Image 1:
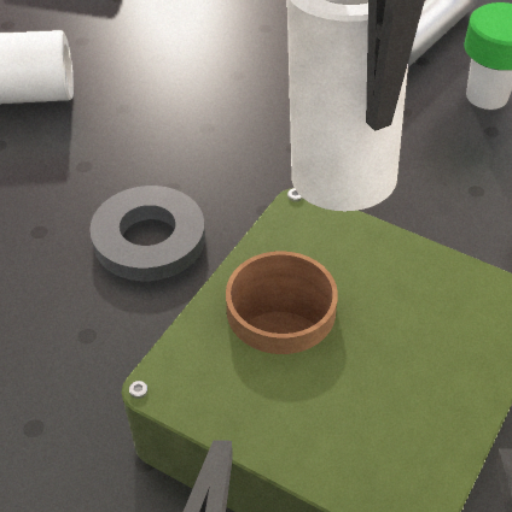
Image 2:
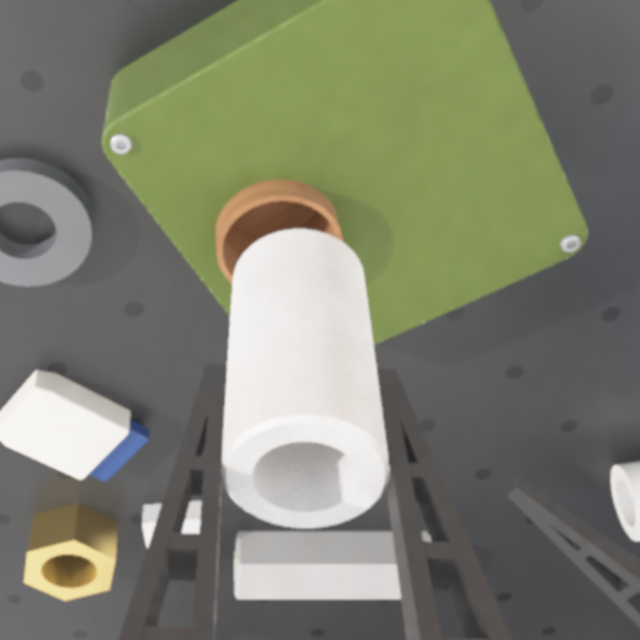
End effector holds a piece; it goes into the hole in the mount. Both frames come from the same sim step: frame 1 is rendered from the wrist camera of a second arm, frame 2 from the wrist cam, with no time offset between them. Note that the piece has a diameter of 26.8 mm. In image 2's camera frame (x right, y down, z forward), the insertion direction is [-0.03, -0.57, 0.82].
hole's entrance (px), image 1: (281, 292)
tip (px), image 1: (344, 176)
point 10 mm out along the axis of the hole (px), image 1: (282, 269)
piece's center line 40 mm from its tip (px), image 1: (349, 31)
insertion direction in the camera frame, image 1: [-0.03, 0.60, 0.80]
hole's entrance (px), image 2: (279, 249)
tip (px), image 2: (298, 282)
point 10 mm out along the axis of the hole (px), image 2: (283, 273)
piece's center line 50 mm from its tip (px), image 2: (304, 475)
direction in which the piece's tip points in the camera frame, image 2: [0.05, -0.58, 0.81]
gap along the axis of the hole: 36.6 mm
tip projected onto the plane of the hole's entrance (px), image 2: (282, 190)
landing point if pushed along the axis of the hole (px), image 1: (334, 270)
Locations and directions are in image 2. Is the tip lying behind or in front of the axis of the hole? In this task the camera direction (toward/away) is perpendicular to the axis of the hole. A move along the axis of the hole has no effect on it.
in front
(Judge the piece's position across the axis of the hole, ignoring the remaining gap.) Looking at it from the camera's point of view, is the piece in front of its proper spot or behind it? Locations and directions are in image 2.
front
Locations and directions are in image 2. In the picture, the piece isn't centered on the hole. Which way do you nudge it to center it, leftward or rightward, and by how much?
Leftward, 2.9 mm
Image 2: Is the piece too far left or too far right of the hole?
right
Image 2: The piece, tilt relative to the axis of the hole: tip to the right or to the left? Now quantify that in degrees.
right, 5°
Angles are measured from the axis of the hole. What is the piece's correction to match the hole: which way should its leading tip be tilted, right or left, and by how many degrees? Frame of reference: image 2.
Left, 5 degrees
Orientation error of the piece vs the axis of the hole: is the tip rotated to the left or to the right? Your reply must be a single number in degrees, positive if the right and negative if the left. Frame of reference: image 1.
3
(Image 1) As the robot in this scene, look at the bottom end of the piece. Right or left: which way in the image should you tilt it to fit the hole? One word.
left
